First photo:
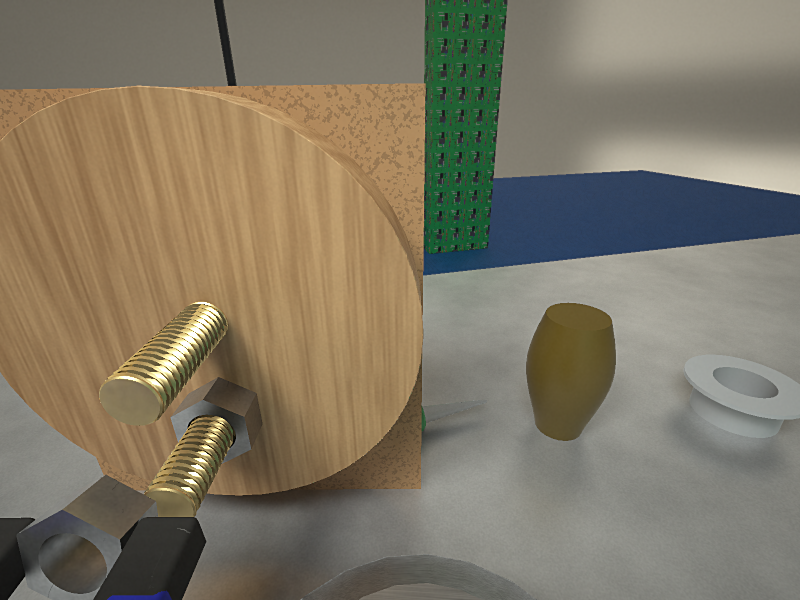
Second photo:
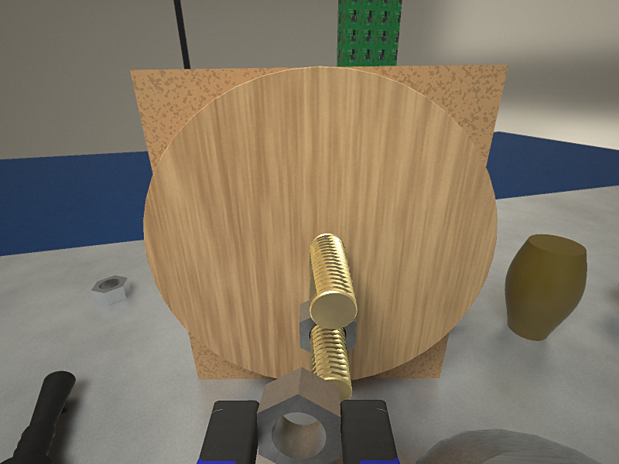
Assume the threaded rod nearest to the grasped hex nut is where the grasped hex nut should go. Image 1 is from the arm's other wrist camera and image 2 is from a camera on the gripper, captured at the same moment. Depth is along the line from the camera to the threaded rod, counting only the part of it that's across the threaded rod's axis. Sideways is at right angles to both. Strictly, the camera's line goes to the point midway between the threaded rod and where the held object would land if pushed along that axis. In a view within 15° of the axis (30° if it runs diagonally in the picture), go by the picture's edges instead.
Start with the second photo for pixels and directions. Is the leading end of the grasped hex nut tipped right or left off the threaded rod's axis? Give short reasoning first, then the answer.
Leading end at [302, 404]
10 mm back along its center line: [298, 435]
If it were straight, that would be at [301, 442]
The difference has a component of 2.2 px left
At about 4.29 px/mm, that's 2.2 / 4.29 = 0.5 mm
Its tail end leans asin(0.5 / 10) = 3° that way, so its leading end points right
=> Right
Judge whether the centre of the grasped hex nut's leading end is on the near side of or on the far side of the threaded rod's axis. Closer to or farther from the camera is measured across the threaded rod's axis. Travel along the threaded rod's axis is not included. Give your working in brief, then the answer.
The second photo: leading end at [302, 404], threaded rod at [331, 393]
The first photo: leading end at [114, 522], threaded rod at [167, 508]
Let g be the gap along the axis, d the offset away from the second photo's camera, and s the offset to the right in the second photo
s ≈ -8.0 mm
In the second photo it looks 2.2 mm out along the axis: 0.78 g + 0.62 d + 0.03 s = 2.2
In the first photo it looks -7.6 mm across the axis (right is positive): 0.56 d + 0.83 s = -7.6
Solving: g = 4.5 mm, d = -1.7 mm
=> Near side
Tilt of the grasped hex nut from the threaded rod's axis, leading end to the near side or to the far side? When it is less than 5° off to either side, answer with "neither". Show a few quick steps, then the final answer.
Leading end at [302, 404]
10 mm back along its center line: [298, 435]
If it were straight, that would be at [301, 442]
The difference has a component of 6.3 px to the near side
At about 2.74 px/mm, that's 6.3 / 2.74 = 2.3 mm
Its tail end leans asin(2.3 / 10) = 13° that way, so its leading end points to the far side
=> Far side
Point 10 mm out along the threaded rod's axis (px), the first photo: [140, 553]
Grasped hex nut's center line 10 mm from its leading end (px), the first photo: [73, 563]
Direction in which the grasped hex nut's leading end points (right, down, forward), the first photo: [0.06, -0.20, 0.98]
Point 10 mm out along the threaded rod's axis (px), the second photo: [334, 428]
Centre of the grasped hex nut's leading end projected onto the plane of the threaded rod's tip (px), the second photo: [302, 389]
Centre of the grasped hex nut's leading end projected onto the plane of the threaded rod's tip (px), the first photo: [128, 503]
